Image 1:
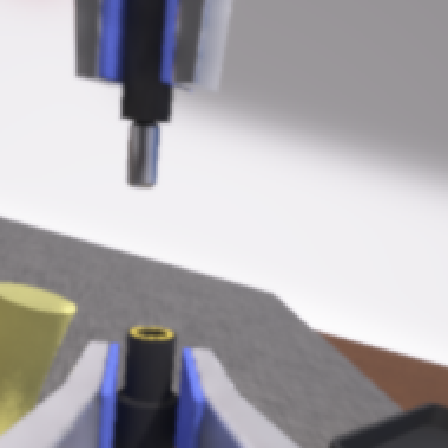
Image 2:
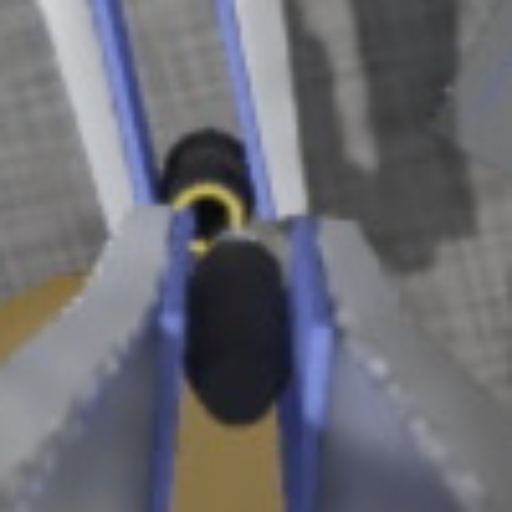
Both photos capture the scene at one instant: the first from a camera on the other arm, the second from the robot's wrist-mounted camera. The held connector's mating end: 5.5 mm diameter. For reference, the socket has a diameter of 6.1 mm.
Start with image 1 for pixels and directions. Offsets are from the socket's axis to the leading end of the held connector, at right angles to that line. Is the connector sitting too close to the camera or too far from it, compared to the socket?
Too close
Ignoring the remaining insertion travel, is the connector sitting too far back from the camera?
No.
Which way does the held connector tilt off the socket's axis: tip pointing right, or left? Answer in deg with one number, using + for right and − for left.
0
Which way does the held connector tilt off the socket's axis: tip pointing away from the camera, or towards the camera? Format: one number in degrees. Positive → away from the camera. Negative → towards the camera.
0
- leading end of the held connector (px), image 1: x=140, y=187
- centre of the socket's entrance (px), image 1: x=151, y=333
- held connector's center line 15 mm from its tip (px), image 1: x=146, y=96
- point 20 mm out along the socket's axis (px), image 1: x=159, y=224
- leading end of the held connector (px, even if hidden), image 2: x=236, y=252
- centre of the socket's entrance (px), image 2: x=206, y=219
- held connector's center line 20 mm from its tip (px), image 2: x=237, y=311
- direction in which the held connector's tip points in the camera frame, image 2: [-0.01, -0.22, 0.97]
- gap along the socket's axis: 26.4 mm
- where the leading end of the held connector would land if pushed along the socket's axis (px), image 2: x=235, y=195
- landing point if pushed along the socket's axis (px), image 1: x=131, y=334
